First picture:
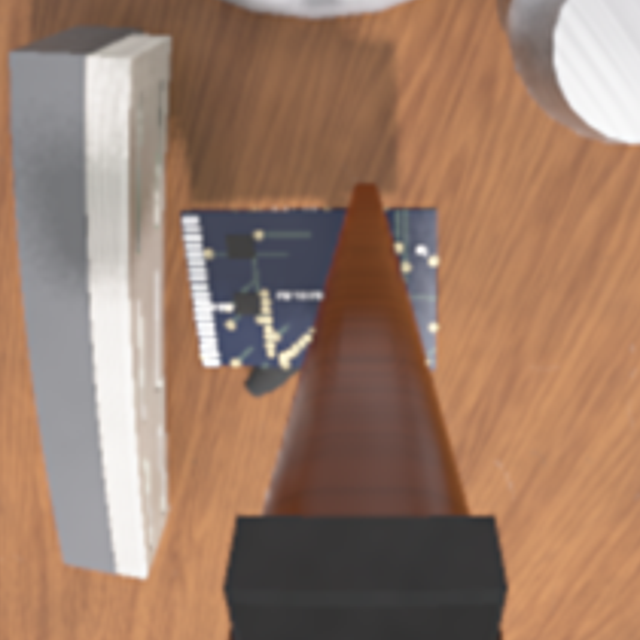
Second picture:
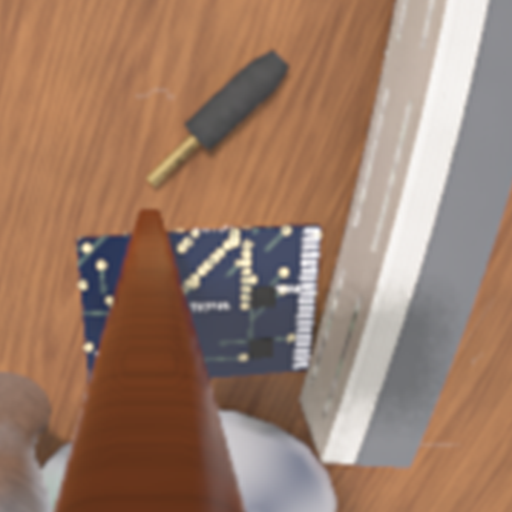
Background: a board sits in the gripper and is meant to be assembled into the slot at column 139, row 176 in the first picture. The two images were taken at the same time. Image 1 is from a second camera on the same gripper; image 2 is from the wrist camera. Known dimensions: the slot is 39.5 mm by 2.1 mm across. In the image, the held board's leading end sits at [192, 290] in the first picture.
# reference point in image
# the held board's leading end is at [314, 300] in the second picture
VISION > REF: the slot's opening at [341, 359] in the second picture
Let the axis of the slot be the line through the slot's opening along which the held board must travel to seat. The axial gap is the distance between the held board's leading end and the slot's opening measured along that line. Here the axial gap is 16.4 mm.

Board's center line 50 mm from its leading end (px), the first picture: [412, 292]
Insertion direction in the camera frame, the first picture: [-0.99, -0.13, -0.04]
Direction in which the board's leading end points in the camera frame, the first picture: [-1.00, -0.01, 0.09]
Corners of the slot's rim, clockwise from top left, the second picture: [359, 293], [361, 297], [324, 419], [322, 415]
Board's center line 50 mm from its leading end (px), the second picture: [105, 314]
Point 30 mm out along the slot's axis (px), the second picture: [236, 349]
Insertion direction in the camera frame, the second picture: [0.99, 0.10, 0.09]
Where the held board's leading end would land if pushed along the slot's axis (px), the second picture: [376, 307]
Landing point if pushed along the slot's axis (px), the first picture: [124, 282]

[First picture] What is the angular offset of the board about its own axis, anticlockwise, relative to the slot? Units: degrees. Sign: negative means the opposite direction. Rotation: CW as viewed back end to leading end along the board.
0.0

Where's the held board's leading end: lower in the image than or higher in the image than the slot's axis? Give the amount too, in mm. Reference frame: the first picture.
Lower, 24.7 mm

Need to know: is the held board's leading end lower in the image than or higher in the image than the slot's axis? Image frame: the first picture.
Lower

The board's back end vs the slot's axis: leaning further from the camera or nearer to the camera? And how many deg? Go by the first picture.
Nearer, 6.9°

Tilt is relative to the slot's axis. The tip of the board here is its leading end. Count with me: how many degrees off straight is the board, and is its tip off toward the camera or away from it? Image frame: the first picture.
6.9 degrees, away from the camera.

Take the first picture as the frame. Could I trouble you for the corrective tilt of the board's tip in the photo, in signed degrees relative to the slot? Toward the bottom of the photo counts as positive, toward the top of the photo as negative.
-7.1°

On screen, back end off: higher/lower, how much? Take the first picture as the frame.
Higher, 7.1°

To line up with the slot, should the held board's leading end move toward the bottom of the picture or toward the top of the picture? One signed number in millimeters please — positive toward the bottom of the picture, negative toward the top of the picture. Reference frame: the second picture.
14.2

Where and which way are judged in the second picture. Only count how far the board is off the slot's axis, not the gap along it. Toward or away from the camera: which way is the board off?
Toward the camera

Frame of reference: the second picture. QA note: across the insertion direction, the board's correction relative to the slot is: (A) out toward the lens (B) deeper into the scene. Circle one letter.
B
